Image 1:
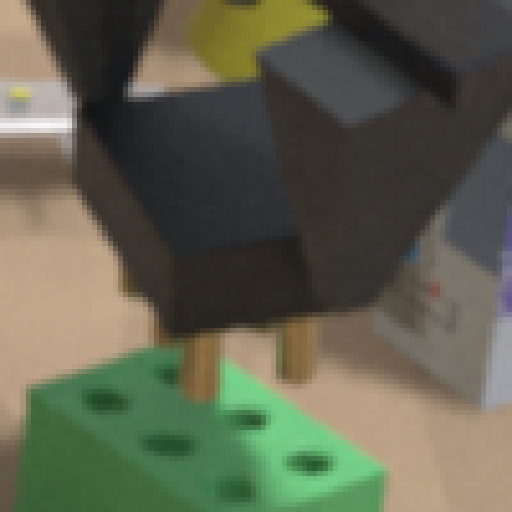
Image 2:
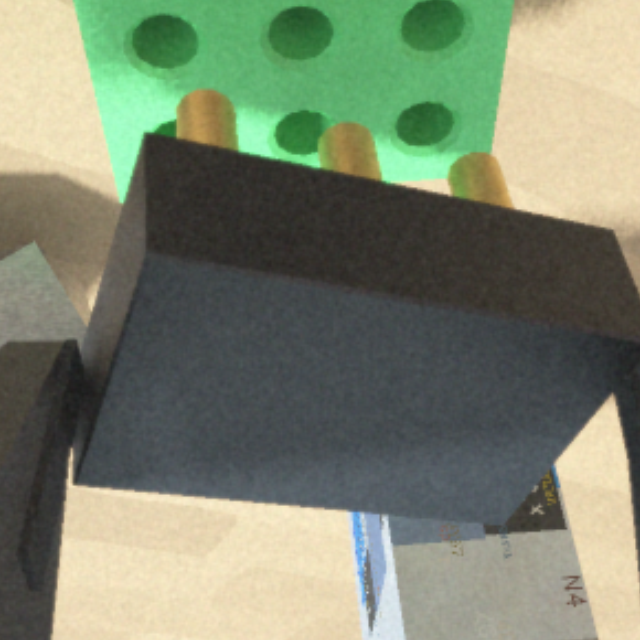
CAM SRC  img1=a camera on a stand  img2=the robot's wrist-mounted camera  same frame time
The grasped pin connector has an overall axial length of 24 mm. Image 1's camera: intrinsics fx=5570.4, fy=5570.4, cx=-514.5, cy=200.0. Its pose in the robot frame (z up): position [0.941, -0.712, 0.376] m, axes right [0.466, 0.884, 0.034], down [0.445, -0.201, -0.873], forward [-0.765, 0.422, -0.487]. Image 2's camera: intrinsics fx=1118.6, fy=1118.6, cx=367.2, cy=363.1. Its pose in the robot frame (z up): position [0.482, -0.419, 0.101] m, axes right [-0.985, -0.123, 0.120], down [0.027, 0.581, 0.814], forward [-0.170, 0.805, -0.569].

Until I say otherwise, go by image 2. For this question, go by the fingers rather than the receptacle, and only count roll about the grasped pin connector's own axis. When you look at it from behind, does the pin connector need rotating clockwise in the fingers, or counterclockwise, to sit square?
counterclockwise
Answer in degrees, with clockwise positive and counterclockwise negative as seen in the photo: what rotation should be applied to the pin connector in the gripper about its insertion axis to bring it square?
-21°
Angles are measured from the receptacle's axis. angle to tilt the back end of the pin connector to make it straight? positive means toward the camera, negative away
-5°
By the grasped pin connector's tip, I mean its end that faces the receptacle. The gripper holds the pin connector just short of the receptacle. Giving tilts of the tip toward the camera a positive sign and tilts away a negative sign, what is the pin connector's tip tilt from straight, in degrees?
-5°
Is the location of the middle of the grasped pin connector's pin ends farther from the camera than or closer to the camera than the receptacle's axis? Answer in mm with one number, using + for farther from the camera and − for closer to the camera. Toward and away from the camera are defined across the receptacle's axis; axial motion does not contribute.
0
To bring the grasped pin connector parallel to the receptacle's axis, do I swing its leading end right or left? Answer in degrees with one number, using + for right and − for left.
1
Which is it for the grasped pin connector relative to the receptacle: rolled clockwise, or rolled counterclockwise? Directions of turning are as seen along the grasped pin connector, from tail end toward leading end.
clockwise
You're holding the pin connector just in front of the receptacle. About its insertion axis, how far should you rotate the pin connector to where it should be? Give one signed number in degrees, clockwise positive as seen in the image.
-21°
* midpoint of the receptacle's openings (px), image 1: [205, 428]
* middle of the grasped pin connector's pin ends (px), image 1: [215, 331]
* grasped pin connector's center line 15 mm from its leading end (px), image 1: [218, 226]
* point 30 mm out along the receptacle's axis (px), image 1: [229, 216]
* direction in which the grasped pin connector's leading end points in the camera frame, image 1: [0.04, 0.86, 0.51]
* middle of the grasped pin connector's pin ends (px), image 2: [321, 197]
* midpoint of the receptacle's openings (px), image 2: [303, 91]
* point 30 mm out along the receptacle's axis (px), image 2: [336, 349]
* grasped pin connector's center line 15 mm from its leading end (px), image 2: [343, 325]
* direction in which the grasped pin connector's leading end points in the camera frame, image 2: [-0.14, -0.76, 0.63]
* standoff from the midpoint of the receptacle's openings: 14 mm
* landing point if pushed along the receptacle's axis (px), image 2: [307, 92]
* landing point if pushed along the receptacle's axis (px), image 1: [204, 426]
